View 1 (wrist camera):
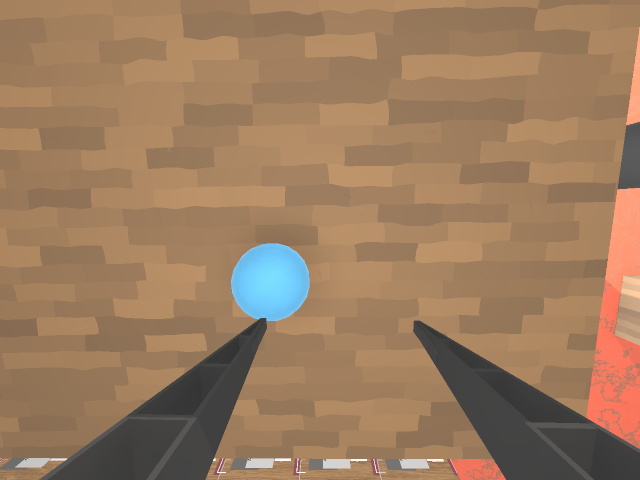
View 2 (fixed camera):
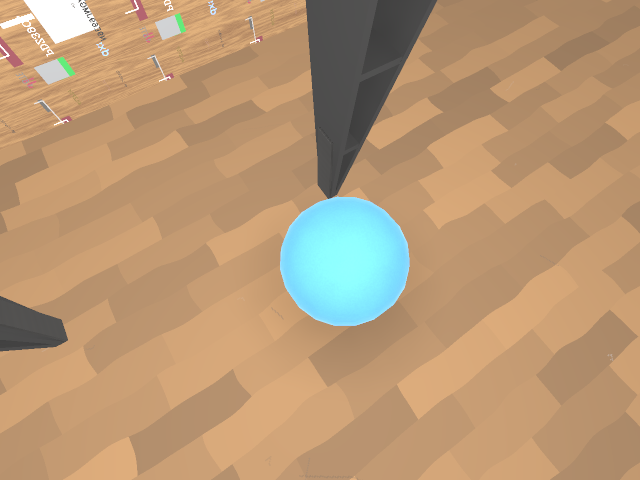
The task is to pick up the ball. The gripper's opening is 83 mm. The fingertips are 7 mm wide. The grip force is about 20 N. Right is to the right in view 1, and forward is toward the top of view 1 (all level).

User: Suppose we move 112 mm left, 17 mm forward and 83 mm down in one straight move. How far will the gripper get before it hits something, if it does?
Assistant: About 87 mm

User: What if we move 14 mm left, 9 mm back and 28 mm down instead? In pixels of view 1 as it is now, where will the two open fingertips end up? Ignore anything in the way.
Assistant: (256, 316) and (376, 318)

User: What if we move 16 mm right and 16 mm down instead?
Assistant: (298, 311) and (429, 314)

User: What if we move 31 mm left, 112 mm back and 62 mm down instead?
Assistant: (250, 411) and (345, 413)

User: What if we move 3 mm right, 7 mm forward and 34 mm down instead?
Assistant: (281, 292) and (400, 293)

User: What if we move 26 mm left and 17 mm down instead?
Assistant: (232, 310) and (362, 312)

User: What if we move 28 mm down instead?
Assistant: (275, 304) and (397, 306)

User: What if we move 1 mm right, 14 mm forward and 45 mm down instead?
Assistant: (281, 276) and (392, 278)

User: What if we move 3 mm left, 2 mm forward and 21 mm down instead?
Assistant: (269, 306) and (397, 308)
